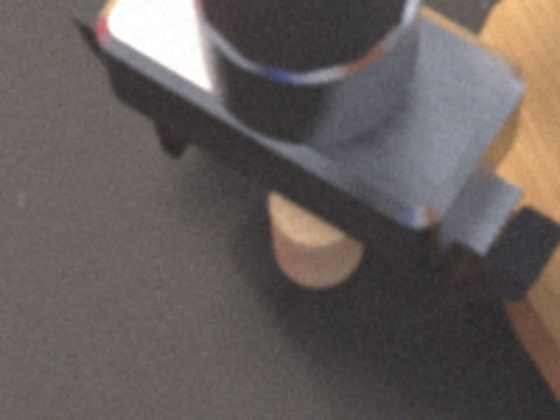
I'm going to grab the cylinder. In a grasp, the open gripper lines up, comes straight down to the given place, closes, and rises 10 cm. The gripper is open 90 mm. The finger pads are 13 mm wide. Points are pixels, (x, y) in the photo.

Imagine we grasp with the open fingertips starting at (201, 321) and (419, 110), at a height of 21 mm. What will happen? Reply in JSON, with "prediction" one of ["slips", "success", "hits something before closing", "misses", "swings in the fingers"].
{"prediction": "success"}
